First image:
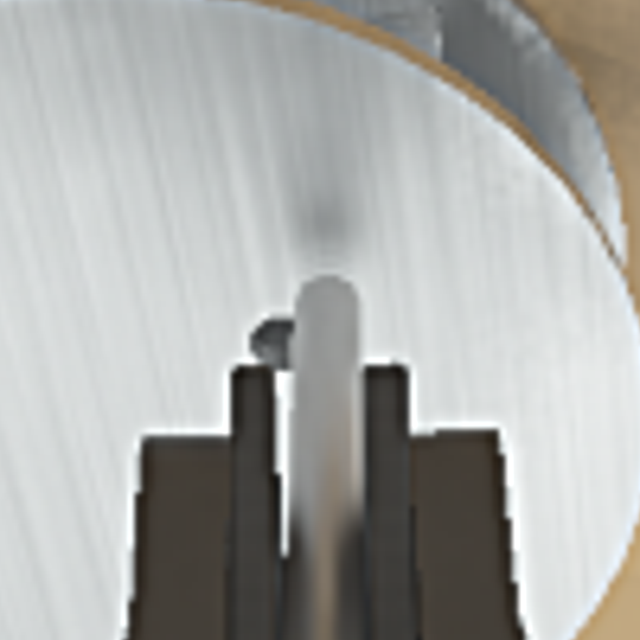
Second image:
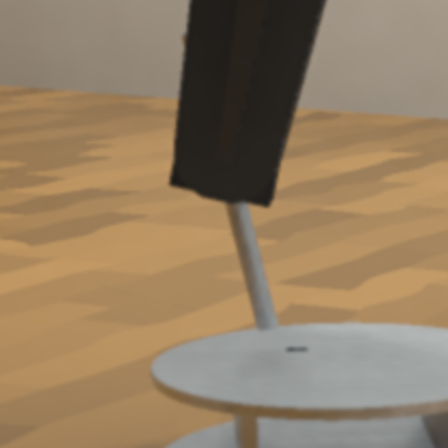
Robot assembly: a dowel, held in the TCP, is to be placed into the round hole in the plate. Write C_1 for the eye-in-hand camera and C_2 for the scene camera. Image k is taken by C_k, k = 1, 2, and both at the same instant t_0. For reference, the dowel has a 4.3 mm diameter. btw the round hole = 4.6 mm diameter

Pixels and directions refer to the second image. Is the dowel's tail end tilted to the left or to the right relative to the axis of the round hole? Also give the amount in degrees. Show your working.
Leading end at (268,327)
20 mm back along its center line: (243,232)
If it were straight, that would be at (264,230)
The difference has a component of 21.4 px to the left
At about 5.21 px/mm, that's 21.4 / 5.21 = 4.1 mm
Its tail end leans asin(4.1 / 20) = 12° that way, so its leading end points to the right
Final answer: 12° left
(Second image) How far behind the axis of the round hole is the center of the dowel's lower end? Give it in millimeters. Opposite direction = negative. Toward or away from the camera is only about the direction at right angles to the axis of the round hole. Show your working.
The second image: leading end at (268,327), round hole at (296,349)
The first image: leading end at (328,304), round hole at (283,343)
Let g be the gap along the axis, d the offset away from the second image's camera, and s the offset to the right in the second image
s ≈ -5.5 mm
In the second image it looks 4.5 mm out along the axis: 0.97 g + 0.22 d = 4.5
In the first image it looks 2.8 mm across the axis (right is positive): 0.99 d + 0.1 s = 2.8
Solving: g = 3.9 mm, d = 3.4 mm
Final answer: 3.4
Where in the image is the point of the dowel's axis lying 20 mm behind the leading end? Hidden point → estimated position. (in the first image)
(325,446)
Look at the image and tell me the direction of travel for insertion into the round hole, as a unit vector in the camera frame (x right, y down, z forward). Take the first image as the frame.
[0.01, -0.68, 0.73]
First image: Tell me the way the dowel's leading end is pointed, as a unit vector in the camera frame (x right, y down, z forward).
[0.03, -0.52, 0.86]
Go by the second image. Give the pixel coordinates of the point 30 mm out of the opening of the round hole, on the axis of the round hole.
(292,201)
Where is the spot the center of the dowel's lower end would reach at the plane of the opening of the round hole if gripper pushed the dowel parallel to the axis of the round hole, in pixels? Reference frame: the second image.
(268,346)
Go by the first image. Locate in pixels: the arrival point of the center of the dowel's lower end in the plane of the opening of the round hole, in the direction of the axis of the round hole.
(327,270)
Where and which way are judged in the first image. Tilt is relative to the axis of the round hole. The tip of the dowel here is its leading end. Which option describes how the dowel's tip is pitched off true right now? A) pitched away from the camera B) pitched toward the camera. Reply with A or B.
A
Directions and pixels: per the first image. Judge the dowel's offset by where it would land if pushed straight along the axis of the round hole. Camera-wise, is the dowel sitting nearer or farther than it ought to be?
nearer
